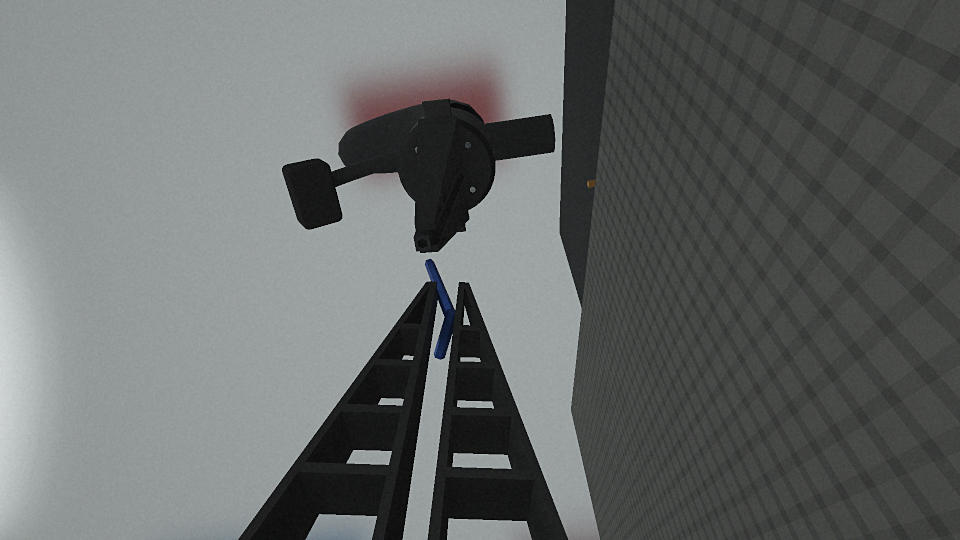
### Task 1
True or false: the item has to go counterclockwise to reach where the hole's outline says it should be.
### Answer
True.
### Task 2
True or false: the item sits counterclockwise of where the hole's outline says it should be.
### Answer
False.
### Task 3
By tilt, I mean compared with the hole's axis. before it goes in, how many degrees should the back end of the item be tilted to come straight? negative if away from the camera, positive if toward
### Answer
-8.5°
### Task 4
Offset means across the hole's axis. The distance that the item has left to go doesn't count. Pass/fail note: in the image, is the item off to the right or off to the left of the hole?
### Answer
Off to the right
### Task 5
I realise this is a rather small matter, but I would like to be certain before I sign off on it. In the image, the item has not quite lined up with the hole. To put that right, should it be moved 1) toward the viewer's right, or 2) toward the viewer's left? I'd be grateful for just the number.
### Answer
2
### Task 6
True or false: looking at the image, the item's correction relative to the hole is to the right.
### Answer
False
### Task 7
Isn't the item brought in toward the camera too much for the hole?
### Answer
No
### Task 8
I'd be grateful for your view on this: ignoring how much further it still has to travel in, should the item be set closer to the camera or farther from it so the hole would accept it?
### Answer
closer
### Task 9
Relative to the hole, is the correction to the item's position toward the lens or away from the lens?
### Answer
Toward the lens
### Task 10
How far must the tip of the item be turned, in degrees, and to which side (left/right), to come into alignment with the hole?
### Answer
14.1 degrees, right
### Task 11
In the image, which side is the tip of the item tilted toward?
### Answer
Left
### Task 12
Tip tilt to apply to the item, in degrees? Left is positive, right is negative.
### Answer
-14.1°
